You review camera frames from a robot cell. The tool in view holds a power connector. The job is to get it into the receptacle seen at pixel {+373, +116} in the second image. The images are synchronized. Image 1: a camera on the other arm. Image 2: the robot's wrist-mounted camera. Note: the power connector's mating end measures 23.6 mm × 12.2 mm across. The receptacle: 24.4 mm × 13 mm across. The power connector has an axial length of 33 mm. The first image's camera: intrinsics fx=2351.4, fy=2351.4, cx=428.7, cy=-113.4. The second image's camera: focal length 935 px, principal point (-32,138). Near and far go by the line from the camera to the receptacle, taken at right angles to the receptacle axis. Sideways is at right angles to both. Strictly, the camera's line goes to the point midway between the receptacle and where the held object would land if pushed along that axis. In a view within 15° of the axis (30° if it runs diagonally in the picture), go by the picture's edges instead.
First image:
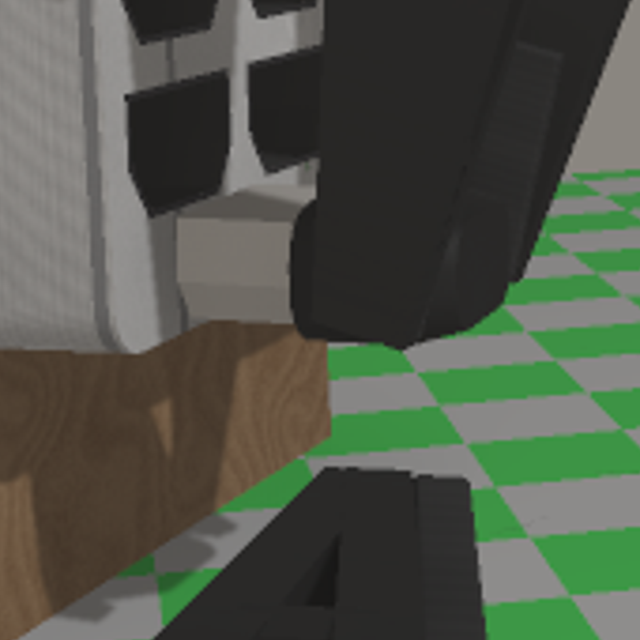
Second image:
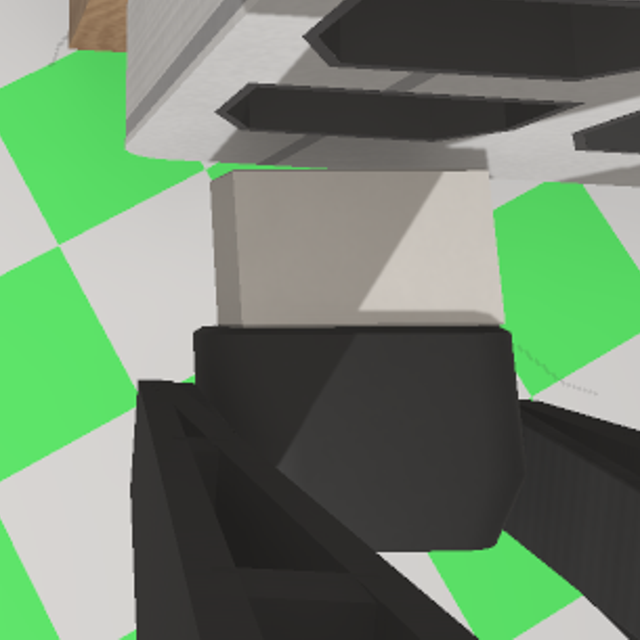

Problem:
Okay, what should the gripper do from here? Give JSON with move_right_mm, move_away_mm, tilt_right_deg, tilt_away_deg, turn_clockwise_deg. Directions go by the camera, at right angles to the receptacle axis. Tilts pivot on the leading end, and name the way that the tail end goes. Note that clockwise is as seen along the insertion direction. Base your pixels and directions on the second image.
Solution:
{"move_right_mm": 3.6, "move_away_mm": -12.7, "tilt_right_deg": -2, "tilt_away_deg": -3, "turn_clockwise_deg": 0}
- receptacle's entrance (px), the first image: (181,143)
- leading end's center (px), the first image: (216,251)
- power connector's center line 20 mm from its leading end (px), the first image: (376,259)
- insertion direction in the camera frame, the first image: [-0.93, 0.04, 0.36]
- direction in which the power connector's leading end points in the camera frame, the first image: [-0.95, 0.00, 0.31]
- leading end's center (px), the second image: (333,178)
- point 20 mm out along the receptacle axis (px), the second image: (384,358)
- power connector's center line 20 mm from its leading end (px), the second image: (350,389)
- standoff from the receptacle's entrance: 2.8 mm
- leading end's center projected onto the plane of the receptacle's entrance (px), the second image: (332,149)
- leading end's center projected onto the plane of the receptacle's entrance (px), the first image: (194,250)

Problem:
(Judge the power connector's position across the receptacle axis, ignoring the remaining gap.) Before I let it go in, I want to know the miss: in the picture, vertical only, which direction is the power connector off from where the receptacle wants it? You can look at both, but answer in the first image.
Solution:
Down
